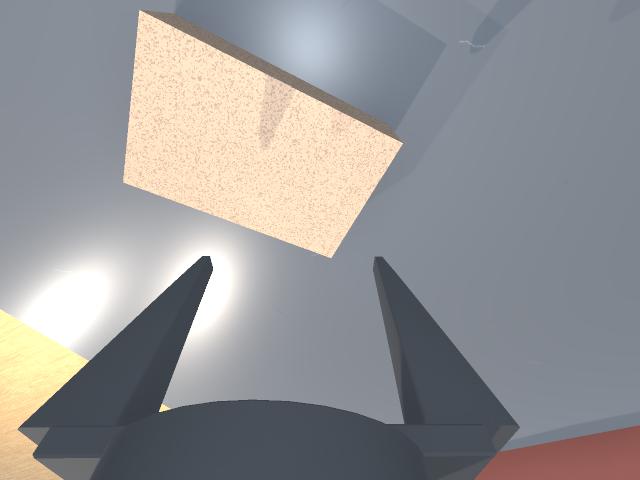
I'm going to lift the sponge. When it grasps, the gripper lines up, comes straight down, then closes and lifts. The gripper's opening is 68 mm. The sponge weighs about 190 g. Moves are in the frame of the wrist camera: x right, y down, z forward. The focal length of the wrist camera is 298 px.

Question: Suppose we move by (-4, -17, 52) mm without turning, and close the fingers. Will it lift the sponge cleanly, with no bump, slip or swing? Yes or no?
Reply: No
